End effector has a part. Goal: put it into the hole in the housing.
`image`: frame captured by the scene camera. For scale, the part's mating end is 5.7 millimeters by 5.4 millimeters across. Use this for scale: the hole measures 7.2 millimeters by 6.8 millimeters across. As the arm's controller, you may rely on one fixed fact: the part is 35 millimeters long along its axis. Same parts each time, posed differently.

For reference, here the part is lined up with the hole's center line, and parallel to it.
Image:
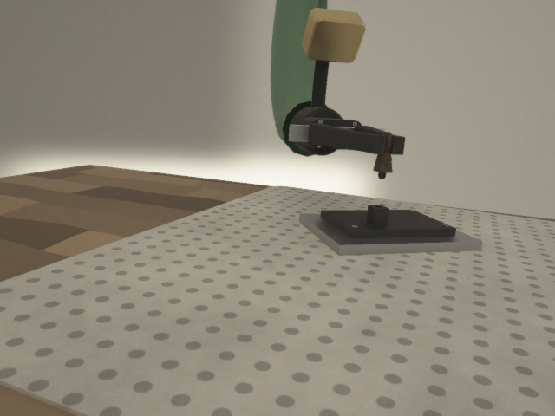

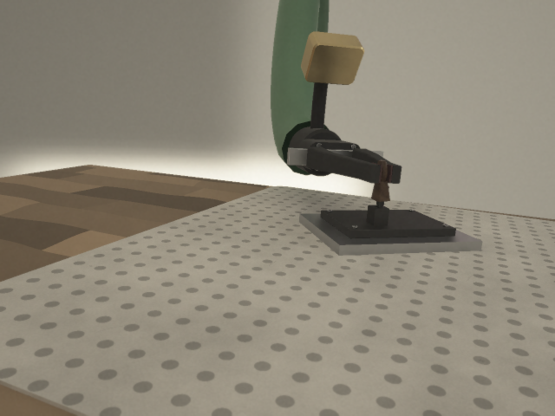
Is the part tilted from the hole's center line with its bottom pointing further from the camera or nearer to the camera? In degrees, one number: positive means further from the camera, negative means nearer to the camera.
2
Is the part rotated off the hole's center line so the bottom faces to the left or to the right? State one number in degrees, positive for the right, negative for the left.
4
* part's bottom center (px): (380, 207)
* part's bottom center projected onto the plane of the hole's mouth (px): (380, 207)

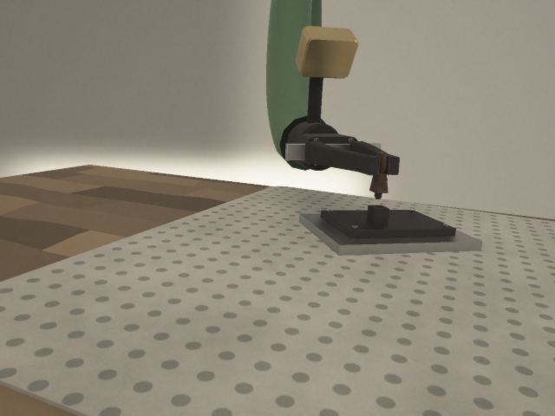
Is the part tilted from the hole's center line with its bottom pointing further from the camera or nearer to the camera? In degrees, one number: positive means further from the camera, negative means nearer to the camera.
1
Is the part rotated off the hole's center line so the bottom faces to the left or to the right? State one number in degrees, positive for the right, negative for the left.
2
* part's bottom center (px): (378, 199)
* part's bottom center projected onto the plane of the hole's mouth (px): (377, 206)

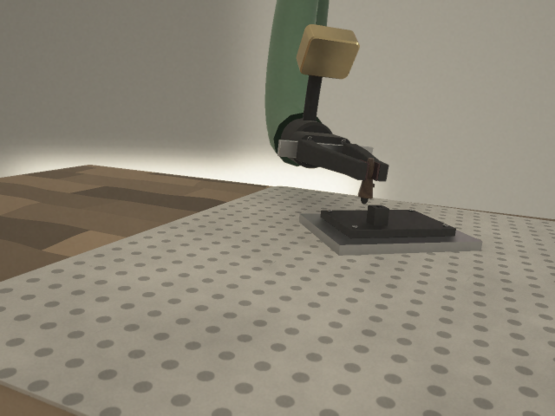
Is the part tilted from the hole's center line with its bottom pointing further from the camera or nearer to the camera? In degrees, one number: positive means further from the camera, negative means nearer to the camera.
1
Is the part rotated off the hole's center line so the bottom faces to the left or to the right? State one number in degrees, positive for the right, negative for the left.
-3
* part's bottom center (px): (363, 203)
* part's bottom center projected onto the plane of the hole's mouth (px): (363, 204)

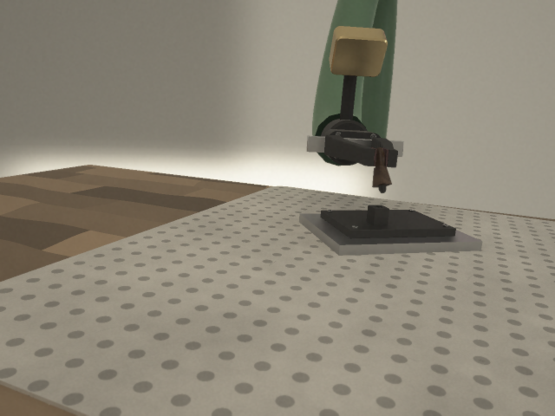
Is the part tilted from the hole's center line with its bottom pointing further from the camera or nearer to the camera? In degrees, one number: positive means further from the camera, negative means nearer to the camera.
-21
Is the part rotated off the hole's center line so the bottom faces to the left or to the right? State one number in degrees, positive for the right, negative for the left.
12
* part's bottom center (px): (382, 193)
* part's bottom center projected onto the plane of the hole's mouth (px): (381, 206)

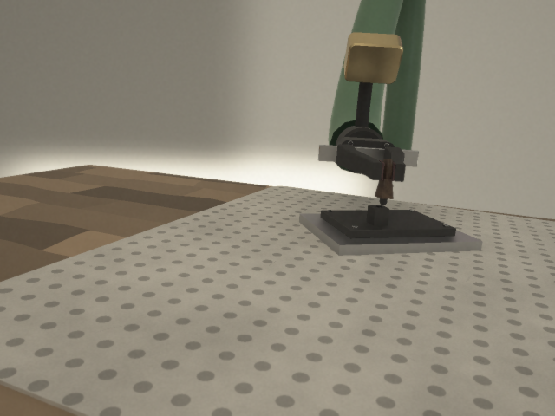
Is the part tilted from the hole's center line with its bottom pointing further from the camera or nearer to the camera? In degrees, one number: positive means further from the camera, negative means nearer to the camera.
-2
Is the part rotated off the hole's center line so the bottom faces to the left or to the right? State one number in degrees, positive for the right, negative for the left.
0
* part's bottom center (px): (383, 205)
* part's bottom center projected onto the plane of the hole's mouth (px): (382, 206)

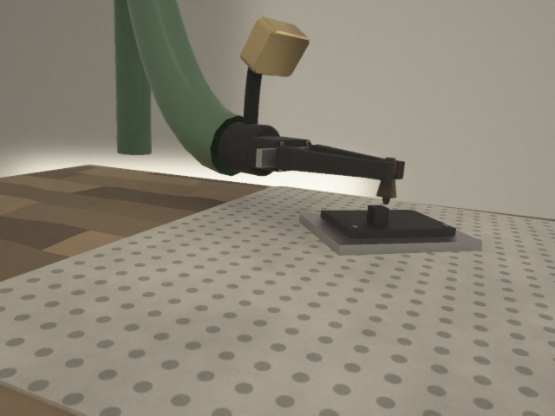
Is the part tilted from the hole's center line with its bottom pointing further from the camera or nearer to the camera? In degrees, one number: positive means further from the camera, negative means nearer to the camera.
-1
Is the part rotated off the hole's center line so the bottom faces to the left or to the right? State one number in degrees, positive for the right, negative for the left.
0
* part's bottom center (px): (385, 204)
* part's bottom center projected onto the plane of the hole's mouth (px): (385, 207)

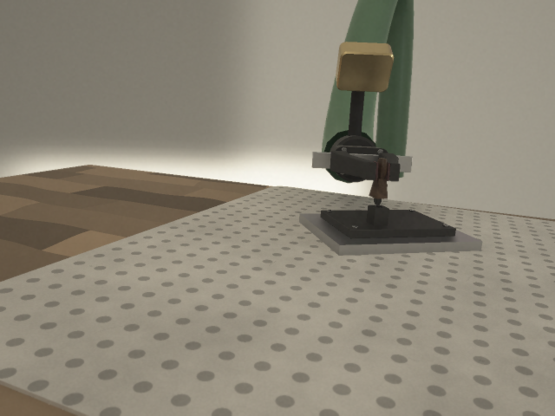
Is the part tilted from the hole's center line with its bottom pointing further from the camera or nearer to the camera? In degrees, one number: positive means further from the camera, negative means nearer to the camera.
-1
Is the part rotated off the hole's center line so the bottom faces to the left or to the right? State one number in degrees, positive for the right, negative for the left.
-1
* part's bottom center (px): (377, 204)
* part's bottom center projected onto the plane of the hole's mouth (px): (377, 206)
